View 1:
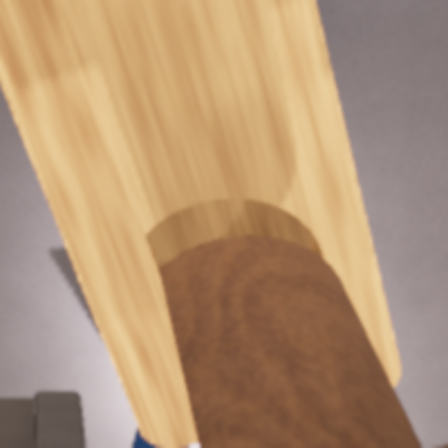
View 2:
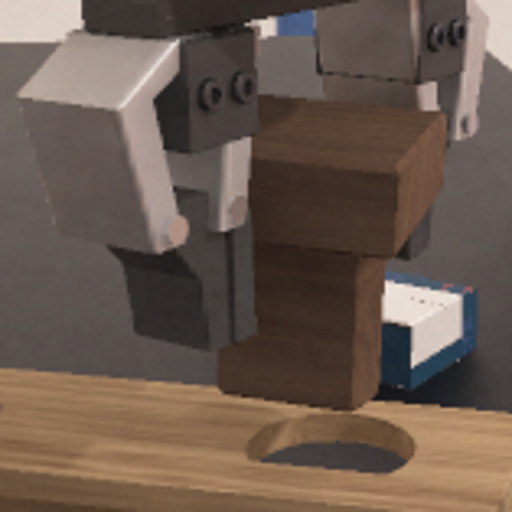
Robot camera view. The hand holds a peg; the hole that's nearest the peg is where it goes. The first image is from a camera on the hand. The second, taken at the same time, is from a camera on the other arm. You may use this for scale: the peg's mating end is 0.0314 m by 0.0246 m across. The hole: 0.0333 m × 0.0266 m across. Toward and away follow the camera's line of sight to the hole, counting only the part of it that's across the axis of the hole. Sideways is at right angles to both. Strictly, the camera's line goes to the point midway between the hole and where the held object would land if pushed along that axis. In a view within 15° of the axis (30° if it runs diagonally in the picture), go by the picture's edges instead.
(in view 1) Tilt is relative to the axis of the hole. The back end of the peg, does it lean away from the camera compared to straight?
Yes

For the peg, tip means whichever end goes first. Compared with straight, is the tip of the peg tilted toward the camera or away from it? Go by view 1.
The tip is tilted 3° toward the camera.

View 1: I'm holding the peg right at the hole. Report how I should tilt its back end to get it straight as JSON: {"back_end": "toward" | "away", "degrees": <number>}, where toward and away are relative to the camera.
{"back_end": "toward", "degrees": 3}

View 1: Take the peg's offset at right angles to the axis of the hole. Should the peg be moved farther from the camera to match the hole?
Yes

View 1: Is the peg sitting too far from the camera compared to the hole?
No

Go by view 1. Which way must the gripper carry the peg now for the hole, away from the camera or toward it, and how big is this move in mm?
Away from the camera, 6.5 mm.
